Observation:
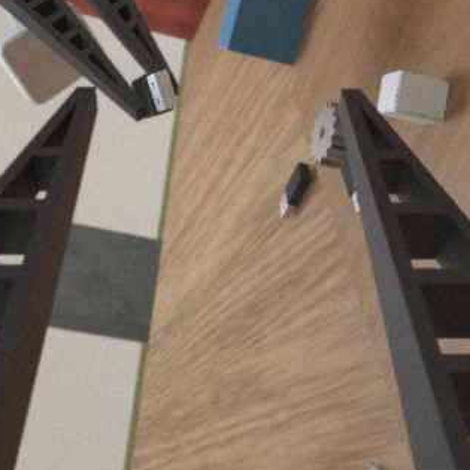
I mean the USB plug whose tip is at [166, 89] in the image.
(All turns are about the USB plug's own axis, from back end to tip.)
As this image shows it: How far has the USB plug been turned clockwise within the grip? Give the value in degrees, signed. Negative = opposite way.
16
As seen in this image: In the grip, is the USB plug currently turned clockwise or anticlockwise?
Clockwise
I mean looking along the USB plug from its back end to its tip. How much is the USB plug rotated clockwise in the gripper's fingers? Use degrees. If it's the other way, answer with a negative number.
-16
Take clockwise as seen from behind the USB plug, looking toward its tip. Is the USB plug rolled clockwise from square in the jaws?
No
